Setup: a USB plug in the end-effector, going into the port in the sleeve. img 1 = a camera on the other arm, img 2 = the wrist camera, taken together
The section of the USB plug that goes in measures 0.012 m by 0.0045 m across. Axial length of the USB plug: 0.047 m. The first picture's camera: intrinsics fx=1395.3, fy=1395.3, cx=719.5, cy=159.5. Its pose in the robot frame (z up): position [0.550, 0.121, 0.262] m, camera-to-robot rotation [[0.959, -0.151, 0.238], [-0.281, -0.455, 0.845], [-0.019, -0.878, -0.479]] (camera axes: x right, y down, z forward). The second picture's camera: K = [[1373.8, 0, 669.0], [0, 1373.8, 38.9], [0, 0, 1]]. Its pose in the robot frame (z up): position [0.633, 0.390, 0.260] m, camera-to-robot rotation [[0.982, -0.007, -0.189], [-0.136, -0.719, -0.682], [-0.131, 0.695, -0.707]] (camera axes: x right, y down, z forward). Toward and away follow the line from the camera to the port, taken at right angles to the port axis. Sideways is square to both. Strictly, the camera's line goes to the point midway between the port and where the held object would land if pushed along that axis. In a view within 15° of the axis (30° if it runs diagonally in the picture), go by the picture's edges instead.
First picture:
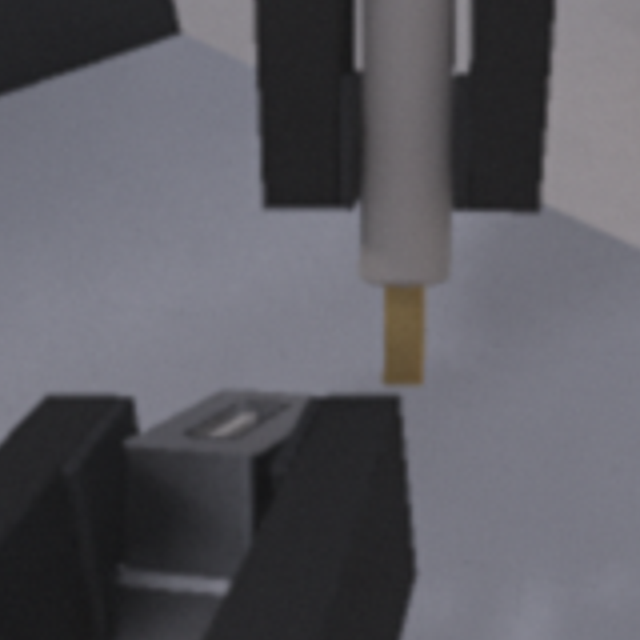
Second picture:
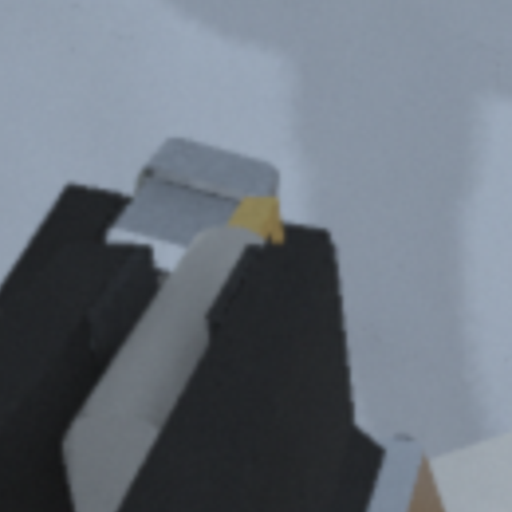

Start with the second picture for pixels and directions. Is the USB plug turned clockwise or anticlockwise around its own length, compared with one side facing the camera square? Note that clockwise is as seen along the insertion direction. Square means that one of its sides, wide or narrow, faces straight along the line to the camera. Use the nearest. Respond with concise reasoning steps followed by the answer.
Across its tip, its midline runs from (248, 238) to (284, 238)
Square to the camera, that would run from (250, 230) to (282, 246)
So it's rolled about 31° anticlockwise
Answer: anticlockwise
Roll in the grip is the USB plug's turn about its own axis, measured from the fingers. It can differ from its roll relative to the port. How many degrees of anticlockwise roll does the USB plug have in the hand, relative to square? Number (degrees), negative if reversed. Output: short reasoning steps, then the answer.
Across its tip, its midline runs from (248, 238) to (284, 238)
Square in the fingers, that would run from (248, 238) to (284, 238)
So it's rolled about 0°
Answer: 0
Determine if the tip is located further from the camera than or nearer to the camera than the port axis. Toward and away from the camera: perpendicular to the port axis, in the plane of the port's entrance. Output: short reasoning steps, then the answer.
The second picture: tip at (266, 238), port at (151, 310)
The first picture: tip at (404, 374), port at (238, 419)
Let g be the gap along the axis, d the offset away from the second picture's camera, and s the offset to the right in the second picture
s ≈ 7.8 mm
In the second picture it looks -14.2 mm out along the axis: 0.63 g + 0.77 d - 0.02 s = -14.2
In the first picture it looks 4.2 mm out along the axis: 0.96 g - 0.21 d - 0.19 s = 4.2
Solving: g = 1.6 mm, d = -19.6 mm
Answer: nearer
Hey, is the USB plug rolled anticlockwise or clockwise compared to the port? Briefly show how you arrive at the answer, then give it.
Across its tip, its midline runs from (248, 238) to (284, 238)
Matched to the port, that would run from (249, 233) to (283, 243)
So it's rolled about 18° anticlockwise
Answer: anticlockwise
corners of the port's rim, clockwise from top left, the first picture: (186, 434), (243, 402), (286, 405), (232, 438)
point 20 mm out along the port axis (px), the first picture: (238, 236)
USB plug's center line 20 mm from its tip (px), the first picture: (407, 207)
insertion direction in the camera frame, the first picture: [-0.03, 0.99, 0.10]
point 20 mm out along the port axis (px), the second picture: (89, 406)
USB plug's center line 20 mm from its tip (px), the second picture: (216, 327)
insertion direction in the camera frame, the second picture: [0.01, -0.38, 0.92]
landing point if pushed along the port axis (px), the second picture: (270, 231)
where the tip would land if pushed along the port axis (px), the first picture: (404, 387)
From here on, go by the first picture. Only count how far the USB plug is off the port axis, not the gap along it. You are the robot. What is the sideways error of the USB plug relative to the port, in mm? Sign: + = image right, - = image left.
+18.1 mm
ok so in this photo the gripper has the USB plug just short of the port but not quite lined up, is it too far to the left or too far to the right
too far to the right
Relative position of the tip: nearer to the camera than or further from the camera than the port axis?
further
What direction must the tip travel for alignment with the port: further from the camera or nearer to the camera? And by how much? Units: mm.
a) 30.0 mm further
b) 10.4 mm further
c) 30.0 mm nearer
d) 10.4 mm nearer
d
